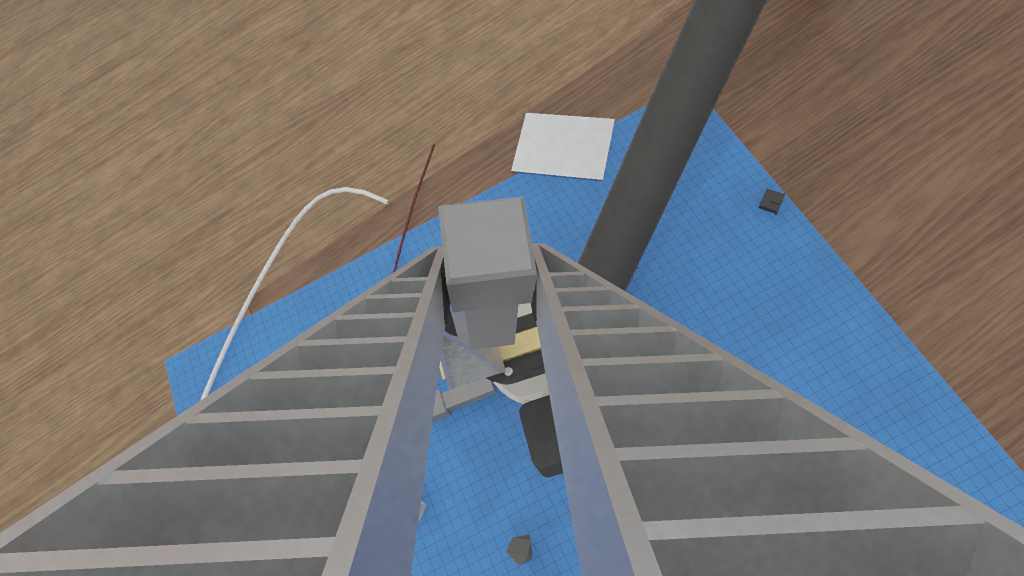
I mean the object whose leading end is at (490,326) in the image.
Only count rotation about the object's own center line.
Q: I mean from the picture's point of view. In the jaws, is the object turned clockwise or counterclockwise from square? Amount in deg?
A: counterclockwise, 5°
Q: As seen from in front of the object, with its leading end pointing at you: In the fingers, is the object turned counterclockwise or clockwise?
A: clockwise
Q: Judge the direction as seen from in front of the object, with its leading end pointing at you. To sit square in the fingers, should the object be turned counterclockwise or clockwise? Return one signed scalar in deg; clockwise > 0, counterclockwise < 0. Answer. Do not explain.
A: -5
